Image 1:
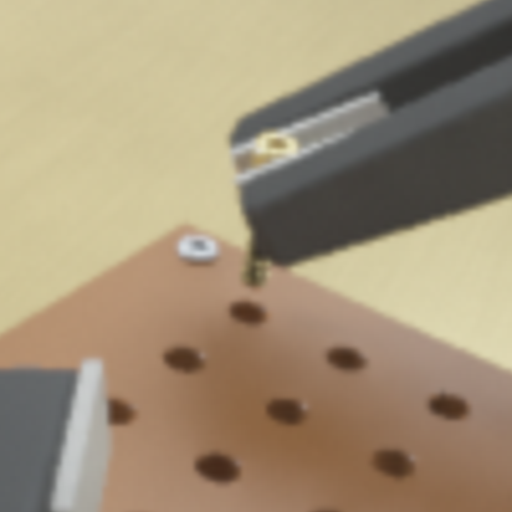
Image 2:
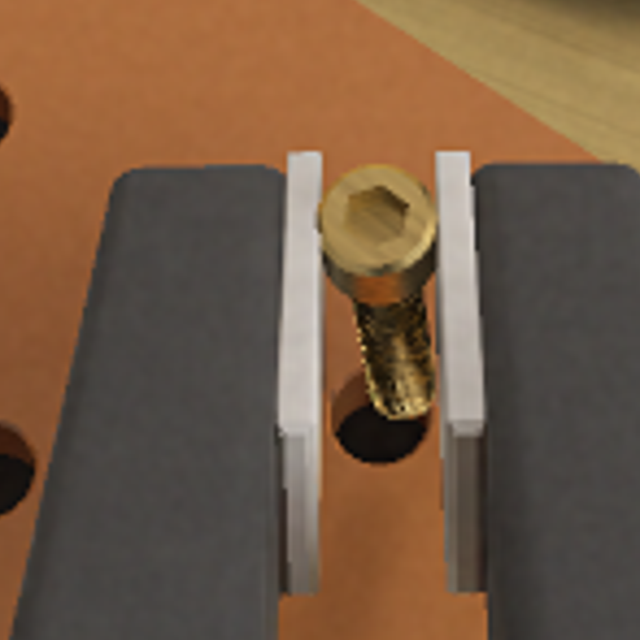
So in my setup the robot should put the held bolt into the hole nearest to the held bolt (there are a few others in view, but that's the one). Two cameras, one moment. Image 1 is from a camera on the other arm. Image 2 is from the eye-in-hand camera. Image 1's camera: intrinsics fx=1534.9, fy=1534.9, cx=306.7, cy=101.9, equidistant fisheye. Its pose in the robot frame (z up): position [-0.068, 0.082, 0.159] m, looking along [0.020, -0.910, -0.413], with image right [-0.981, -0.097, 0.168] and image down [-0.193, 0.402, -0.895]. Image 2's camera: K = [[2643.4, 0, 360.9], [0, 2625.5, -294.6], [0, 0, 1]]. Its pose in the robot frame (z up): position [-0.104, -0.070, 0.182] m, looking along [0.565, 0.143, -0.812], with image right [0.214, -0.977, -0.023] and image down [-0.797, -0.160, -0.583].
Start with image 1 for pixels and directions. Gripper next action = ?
Tilt the held bolt's rear end 3° farther from the camera, pivoting on its tip. Shift the held bolt 1.1 mm closer to the camera. Then push it straight in.
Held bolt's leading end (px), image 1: (253, 281)
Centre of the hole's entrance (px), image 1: (249, 312)
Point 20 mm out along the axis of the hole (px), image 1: (278, 150)
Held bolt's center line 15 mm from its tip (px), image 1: (274, 163)
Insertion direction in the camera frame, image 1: [-0.17, 0.89, 0.41]
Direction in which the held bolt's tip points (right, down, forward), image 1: [-0.16, 0.87, 0.46]
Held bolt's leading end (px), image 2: (403, 388)
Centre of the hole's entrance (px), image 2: (379, 415)
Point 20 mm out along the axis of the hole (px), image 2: (370, 226)
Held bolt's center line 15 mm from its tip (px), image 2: (379, 242)
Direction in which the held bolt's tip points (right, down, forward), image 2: [0.07, 0.59, 0.80]
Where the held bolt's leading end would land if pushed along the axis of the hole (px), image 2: (403, 416)
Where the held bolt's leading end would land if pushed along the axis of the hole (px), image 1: (248, 307)
